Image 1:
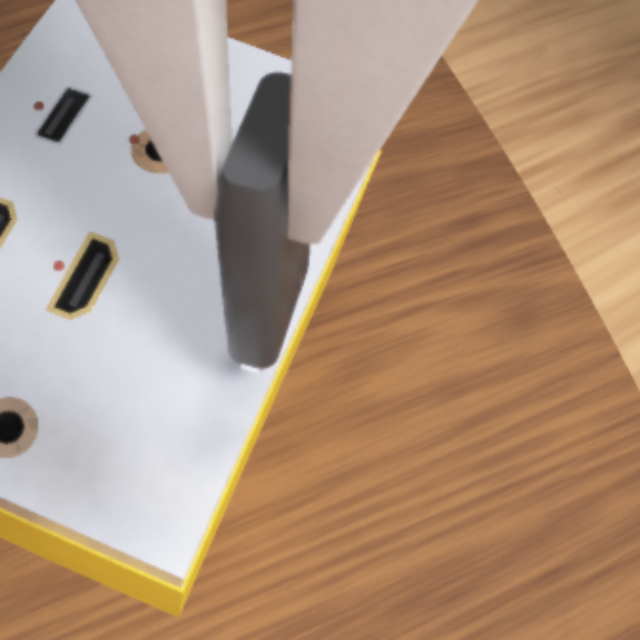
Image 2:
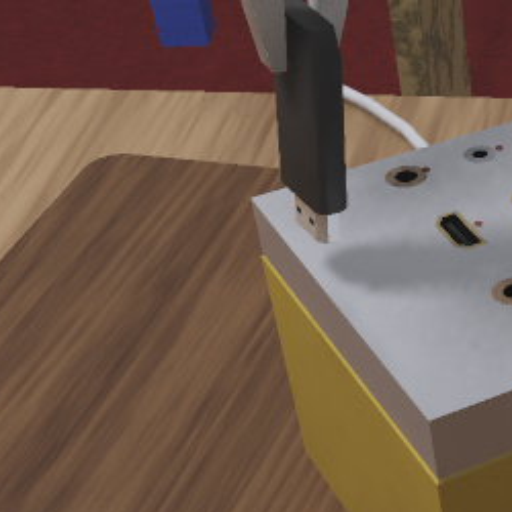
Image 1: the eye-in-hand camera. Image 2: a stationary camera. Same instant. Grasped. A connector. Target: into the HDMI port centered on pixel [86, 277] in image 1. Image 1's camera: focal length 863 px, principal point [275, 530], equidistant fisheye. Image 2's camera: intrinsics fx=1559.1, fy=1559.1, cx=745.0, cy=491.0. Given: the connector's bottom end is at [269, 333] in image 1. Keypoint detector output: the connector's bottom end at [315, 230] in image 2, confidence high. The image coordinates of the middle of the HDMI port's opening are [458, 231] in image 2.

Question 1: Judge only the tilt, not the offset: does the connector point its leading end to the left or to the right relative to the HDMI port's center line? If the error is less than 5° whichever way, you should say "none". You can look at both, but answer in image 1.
Right

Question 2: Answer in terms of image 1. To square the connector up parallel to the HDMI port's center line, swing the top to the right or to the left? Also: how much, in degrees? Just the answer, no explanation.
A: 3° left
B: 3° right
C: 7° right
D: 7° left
C

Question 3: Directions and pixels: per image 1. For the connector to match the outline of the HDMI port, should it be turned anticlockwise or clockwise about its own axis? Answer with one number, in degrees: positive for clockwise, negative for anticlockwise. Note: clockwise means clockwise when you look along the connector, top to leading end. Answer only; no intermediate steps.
6

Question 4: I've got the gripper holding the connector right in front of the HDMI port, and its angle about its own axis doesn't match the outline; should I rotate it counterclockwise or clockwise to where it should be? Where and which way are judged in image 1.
Rotate it 6° clockwise.
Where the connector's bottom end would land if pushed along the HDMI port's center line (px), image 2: [323, 270]
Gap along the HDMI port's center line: 11.0 mm
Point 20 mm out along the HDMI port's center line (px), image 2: [449, 157]
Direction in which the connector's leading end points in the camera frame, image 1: [-0.01, 0.22, 0.98]

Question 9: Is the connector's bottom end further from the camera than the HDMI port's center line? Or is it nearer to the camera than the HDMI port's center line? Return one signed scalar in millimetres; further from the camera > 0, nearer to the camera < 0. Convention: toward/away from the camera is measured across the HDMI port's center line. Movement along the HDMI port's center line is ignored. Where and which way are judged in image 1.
-14.8

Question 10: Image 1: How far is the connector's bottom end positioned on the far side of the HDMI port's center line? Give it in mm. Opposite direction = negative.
-14.8

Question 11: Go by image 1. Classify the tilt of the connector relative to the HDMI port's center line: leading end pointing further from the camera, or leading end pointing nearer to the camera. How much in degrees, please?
Nearer, 3°

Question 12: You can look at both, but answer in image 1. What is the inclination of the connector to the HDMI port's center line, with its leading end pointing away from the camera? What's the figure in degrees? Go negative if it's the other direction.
-3
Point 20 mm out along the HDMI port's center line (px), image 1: [76, 219]
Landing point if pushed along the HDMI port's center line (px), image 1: [261, 358]
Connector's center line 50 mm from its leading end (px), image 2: [304, 18]
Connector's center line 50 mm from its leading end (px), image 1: [269, 131]

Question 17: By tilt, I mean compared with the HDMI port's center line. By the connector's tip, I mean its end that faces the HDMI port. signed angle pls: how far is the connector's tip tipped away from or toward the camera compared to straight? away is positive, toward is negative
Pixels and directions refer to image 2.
-2°
